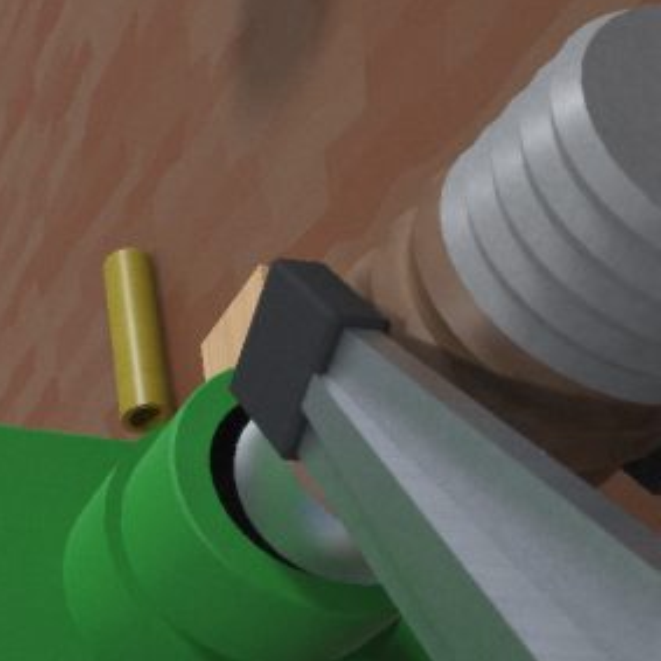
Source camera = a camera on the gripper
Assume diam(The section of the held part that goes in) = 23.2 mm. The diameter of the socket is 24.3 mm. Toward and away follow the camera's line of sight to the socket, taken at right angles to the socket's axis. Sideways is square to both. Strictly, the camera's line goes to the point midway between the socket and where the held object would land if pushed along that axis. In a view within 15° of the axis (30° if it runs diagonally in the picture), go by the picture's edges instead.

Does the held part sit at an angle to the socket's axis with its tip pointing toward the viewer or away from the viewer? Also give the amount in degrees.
toward, 1°
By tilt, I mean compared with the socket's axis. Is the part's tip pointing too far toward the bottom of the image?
No
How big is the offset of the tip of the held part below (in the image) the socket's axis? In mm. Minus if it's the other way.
2.0
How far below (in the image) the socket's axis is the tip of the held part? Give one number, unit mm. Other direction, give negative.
2.0
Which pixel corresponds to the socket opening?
[317, 481]
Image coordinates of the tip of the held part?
[331, 493]
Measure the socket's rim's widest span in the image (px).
231 px
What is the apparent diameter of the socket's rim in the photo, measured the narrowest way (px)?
170 px
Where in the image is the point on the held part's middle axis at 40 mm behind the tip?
[598, 265]
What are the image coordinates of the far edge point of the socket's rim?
[377, 423]
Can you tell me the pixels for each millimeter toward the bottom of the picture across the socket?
9.5
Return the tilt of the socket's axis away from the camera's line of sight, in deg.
42°
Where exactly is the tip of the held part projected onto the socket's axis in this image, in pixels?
[319, 478]
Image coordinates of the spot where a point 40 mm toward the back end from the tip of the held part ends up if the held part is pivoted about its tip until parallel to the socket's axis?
[578, 256]
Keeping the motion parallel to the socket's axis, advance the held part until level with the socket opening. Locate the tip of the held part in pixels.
[328, 495]
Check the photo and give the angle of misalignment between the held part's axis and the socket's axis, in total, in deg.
2°
